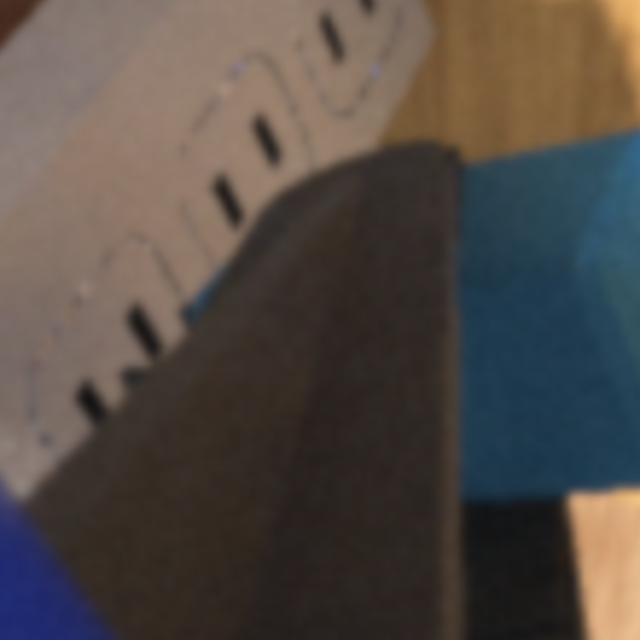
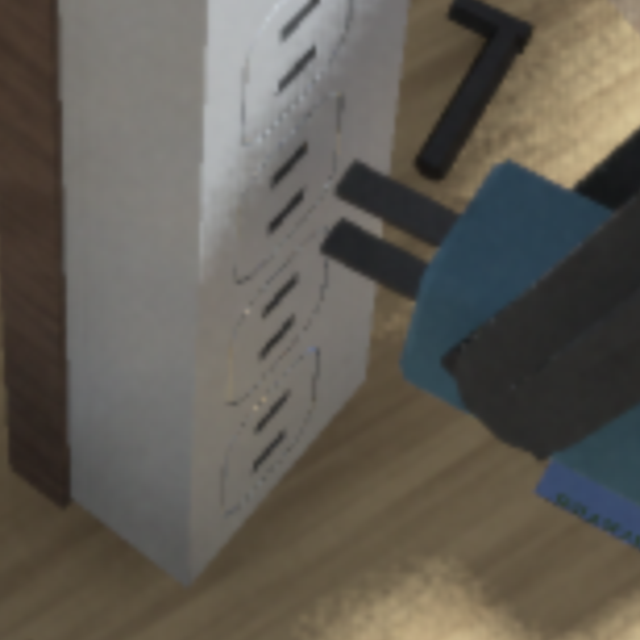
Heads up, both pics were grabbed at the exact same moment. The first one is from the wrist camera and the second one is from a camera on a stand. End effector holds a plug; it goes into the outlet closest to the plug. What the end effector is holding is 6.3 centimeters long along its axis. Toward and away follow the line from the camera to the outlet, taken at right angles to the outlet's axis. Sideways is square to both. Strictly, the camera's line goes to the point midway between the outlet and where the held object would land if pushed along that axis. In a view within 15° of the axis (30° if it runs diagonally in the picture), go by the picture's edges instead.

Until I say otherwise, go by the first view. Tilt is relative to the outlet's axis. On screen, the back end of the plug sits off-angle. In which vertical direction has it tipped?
Up

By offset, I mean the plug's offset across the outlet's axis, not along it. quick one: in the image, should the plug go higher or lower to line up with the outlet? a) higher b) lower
b

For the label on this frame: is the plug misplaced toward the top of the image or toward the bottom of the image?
Top

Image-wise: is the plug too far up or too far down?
Too far up

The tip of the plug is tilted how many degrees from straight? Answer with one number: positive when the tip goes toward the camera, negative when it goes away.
-6°

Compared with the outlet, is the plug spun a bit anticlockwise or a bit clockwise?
clockwise

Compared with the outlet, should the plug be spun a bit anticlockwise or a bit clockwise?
anticlockwise

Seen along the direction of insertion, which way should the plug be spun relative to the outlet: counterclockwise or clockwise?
It should be spun counterclockwise.

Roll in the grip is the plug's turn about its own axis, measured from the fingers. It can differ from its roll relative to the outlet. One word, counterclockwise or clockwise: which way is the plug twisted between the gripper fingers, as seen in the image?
counterclockwise

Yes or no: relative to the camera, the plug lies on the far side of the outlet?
No
